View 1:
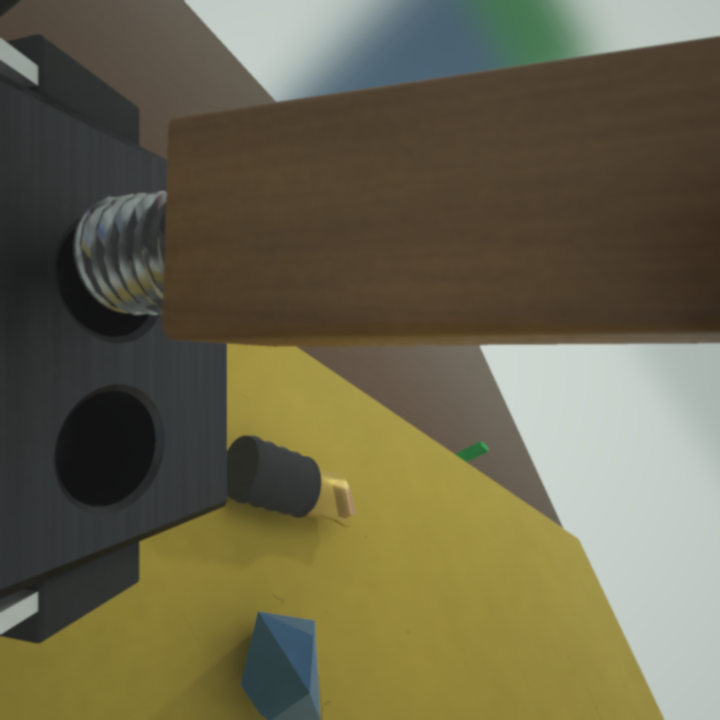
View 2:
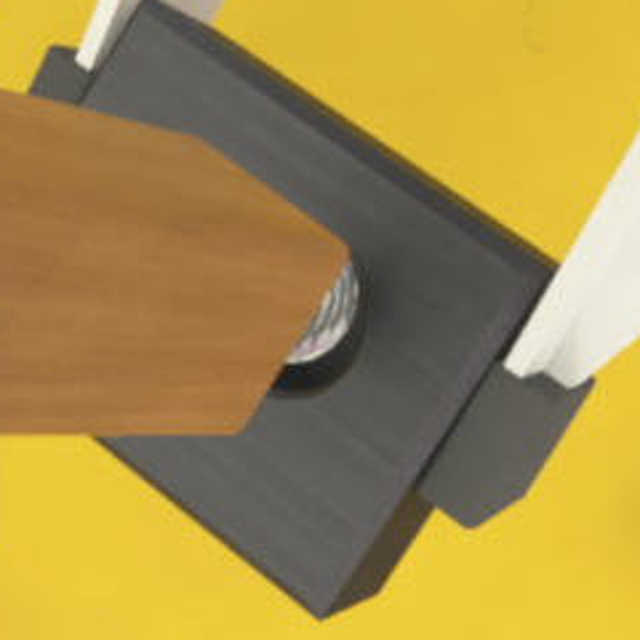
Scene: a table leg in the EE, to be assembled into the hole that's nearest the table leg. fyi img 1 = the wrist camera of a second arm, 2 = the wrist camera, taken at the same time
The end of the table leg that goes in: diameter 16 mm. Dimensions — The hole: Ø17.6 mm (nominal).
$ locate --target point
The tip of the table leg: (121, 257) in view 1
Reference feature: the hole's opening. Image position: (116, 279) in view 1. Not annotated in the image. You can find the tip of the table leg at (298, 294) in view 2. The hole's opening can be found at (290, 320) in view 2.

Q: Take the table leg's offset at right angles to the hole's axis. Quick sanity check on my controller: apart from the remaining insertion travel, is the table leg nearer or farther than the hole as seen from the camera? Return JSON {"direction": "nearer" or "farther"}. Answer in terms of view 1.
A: {"direction": "nearer"}

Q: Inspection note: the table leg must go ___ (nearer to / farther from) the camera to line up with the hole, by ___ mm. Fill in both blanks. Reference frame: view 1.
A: Farther from, 3.9 mm

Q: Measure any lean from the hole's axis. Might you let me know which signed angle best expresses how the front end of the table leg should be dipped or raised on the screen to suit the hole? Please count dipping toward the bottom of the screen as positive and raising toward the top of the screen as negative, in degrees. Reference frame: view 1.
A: +2.6°

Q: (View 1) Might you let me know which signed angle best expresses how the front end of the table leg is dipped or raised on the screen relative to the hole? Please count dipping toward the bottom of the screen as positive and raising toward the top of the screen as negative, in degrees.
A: -2.6°
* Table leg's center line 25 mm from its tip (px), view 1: (276, 247)
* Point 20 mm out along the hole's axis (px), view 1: (220, 268)
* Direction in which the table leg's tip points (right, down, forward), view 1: [-0.92, -0.04, 0.39]
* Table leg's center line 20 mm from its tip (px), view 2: (206, 283)
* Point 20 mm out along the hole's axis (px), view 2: (209, 313)
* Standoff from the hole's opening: 6.5 mm
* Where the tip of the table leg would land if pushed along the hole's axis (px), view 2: (321, 297)
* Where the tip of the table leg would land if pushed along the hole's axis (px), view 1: (89, 261)
